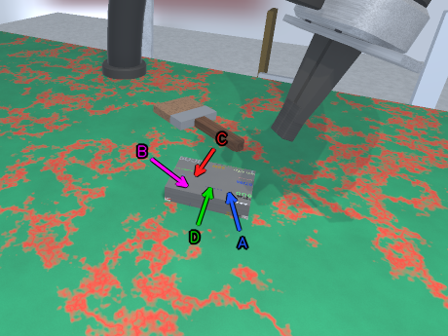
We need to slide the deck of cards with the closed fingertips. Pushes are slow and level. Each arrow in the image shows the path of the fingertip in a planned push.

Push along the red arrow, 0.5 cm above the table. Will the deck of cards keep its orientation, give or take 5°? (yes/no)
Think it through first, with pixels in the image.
The push goes from (213, 149) to (196, 174).
In the image, it goes mostly down.
The center of mass is at (211, 185).
The push's line passes left of the center of mass.
Pushing down, left of the center of mass, turns it counterclockwise.
Answer: no
